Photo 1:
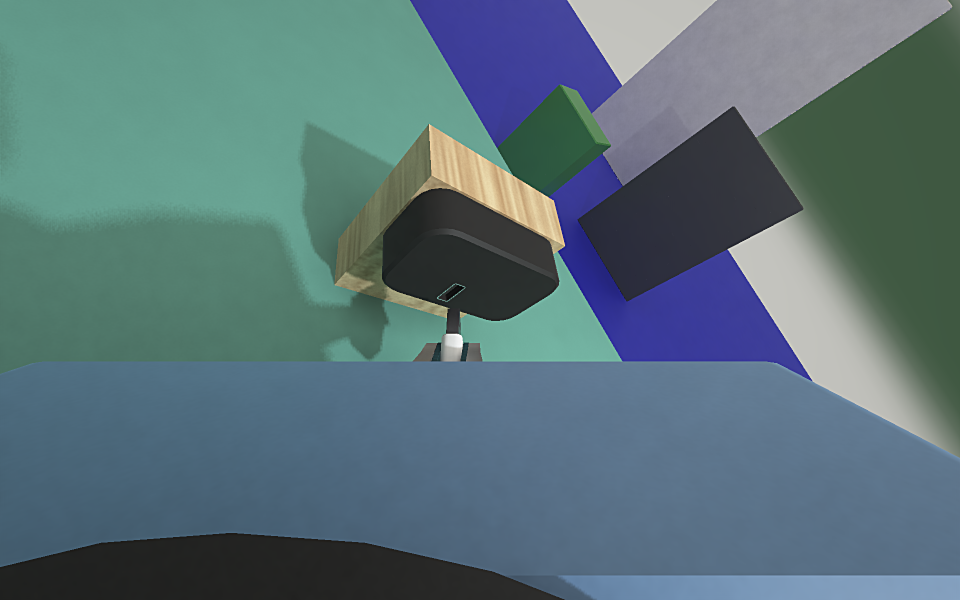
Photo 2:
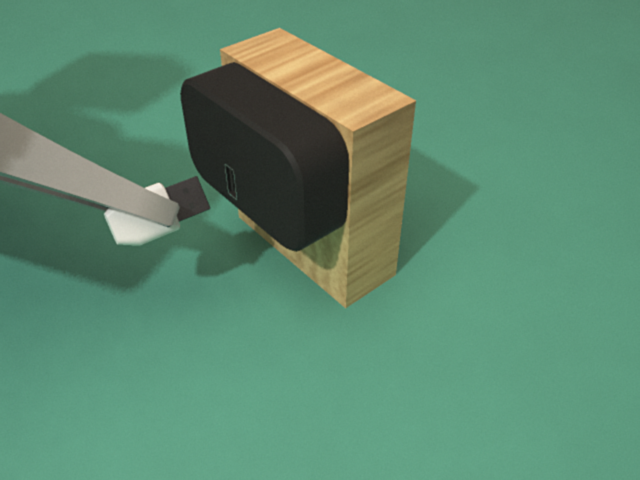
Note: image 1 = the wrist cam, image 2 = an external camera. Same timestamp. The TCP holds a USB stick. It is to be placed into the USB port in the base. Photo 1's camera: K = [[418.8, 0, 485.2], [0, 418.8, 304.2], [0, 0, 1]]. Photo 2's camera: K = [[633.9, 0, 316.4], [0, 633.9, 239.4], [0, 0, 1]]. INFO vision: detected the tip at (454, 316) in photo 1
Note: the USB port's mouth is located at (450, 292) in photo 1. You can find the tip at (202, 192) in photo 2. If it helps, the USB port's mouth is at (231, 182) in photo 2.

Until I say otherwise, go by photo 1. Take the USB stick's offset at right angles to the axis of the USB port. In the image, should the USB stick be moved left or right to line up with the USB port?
Left
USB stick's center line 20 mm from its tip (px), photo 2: (146, 214)

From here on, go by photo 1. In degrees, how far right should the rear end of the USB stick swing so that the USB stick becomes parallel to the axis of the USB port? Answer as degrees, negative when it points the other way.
6

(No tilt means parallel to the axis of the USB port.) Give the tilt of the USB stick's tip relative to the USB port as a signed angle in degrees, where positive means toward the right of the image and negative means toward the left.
+6°
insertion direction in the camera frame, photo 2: [0.76, -0.44, 0.47]
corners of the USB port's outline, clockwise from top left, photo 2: (225, 164), (233, 170), (236, 199), (228, 192)

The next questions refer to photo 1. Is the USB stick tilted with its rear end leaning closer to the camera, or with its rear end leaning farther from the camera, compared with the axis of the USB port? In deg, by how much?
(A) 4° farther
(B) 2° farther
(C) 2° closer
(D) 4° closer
D

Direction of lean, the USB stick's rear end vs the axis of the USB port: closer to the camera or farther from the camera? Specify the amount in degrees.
4° closer

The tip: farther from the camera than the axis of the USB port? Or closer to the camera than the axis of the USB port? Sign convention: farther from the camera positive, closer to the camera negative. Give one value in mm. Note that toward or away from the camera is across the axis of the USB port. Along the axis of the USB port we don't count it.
-1

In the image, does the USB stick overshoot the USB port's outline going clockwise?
No.

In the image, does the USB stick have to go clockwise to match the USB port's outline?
Yes.
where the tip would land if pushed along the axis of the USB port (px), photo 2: (230, 179)
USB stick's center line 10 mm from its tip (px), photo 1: (453, 339)
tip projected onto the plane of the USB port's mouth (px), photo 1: (452, 291)
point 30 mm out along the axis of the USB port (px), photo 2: (154, 218)
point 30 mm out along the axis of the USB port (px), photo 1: (455, 361)

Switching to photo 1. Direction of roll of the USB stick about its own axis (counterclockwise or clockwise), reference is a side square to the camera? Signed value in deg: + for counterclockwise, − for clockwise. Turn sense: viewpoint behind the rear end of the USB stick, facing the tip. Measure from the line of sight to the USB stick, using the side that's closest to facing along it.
5
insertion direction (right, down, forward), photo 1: [-0.10, -0.86, 0.50]

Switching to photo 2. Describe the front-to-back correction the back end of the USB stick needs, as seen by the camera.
Leaning toward the camera

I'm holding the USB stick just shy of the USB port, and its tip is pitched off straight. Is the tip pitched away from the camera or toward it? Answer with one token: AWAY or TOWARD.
TOWARD

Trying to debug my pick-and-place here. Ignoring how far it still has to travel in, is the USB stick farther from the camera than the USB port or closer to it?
Closer

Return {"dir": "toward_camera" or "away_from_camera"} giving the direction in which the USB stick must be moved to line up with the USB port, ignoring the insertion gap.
{"dir": "away_from_camera"}
